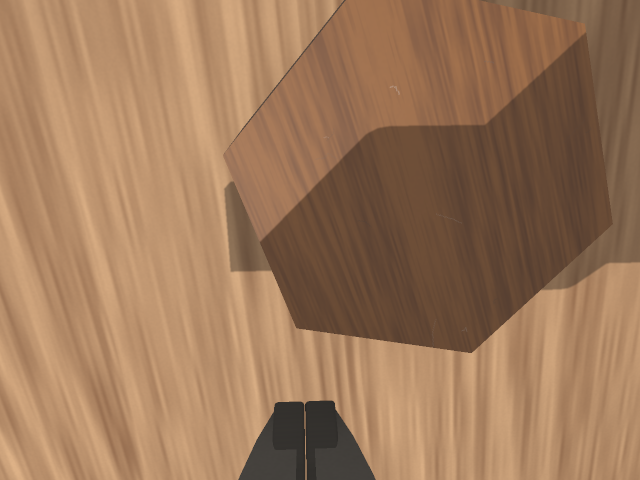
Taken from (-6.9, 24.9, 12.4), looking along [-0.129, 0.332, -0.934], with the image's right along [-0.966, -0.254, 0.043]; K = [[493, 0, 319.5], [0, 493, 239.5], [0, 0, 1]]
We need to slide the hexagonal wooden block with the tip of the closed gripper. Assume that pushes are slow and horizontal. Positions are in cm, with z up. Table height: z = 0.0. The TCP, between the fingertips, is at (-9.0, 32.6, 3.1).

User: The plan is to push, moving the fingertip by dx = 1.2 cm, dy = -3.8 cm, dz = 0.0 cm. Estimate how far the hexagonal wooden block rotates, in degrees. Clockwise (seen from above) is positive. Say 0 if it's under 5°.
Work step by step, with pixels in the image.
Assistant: The push goes from (304, 417) to (293, 262).
In the image, it goes mostly up.
The center of mass is at (405, 169). Projected to the push's height, it's at (419, 183).
The push's line passes left of the center of mass.
Pushing up, left of the center of mass, turns it clockwise.
Answer: 16
